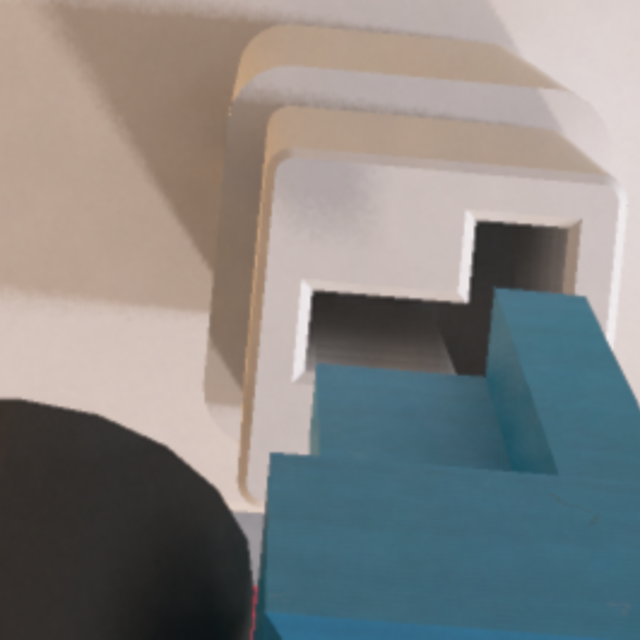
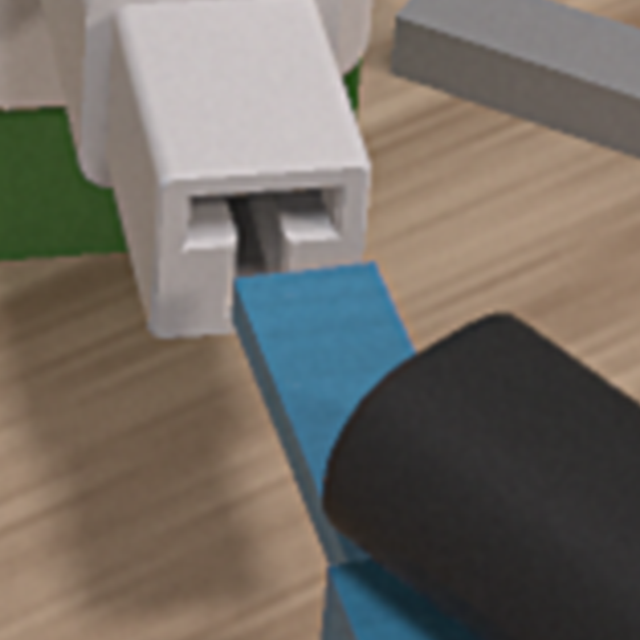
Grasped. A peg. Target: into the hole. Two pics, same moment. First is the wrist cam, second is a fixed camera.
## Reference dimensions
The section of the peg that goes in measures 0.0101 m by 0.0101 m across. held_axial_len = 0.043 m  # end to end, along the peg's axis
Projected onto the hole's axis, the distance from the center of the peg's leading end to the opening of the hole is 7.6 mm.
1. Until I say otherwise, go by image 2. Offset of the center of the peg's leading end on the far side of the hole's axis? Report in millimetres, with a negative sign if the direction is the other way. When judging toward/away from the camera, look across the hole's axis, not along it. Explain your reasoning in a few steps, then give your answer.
Tip at (297,321), hole at (260,253)
Gap along the axis ≈ 7.6 mm
Pushed straight in, it lands at (277,252)
Its miss has a component of 3.8 px away from the camera
Scale that way ≈ 10.59 px/mm
Offset = 3.8 / 10.59 = 0.4 mm
Answer: 0.4
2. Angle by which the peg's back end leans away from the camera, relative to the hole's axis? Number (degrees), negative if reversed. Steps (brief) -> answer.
If it were straight, the peg would be seen about 43° from end-on
It's seen about 44° from end-on
Its back end leans 44 - 43 = 1° away from the camera, so its tip points towards the camera
Answer: 1
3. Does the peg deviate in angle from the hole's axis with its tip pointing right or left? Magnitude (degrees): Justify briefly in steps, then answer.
Tip at (297,321)
30 mm back along its center line: (424,625)
If it were straight, that would be at (390,629)
The difference has a component of 34.1 px right
At about 15.75 px/mm, that's 34.1 / 15.75 = 2.2 mm
Its back end leans asin(2.2 / 30) = 4° that way, so its tip points left
Answer: left, 4 degrees
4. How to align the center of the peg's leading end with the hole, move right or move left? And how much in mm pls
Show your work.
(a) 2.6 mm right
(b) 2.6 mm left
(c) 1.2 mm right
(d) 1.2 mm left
Tip at (297,321), hole at (260,253)
Gap along the axis ≈ 7.6 mm
Pushed straight in, it lands at (277,252)
Its miss has a component of 16.2 px right
Scale that way ≈ 14.07 px/mm
Offset = 16.2 / 14.07 = 1.2 mm
Answer: d
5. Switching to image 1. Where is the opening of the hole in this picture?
(433,342)
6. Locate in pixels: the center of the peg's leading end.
(441,408)
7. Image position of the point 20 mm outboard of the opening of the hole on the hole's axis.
(470,450)
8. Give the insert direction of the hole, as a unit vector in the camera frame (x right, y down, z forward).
[-0.05, -0.04, 1.00]
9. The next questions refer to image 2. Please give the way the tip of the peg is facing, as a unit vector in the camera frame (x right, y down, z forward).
[-0.24, -0.57, 0.79]
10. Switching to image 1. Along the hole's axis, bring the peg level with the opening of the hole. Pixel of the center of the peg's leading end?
(430,371)
